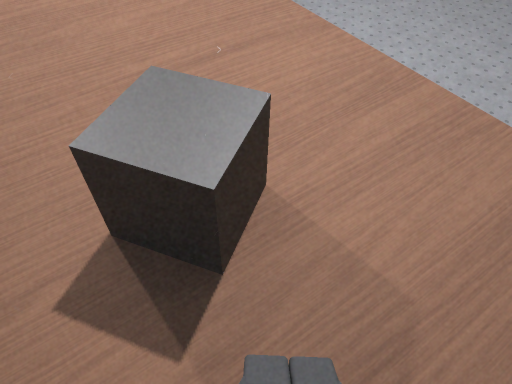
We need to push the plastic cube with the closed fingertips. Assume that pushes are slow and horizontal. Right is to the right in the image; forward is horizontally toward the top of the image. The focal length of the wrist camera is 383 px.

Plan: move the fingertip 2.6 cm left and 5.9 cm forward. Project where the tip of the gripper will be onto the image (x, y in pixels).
(201, 183)

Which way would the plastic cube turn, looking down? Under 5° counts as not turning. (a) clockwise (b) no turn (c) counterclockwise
b

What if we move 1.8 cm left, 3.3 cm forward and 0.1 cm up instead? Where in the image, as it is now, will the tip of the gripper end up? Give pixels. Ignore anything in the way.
(220, 247)
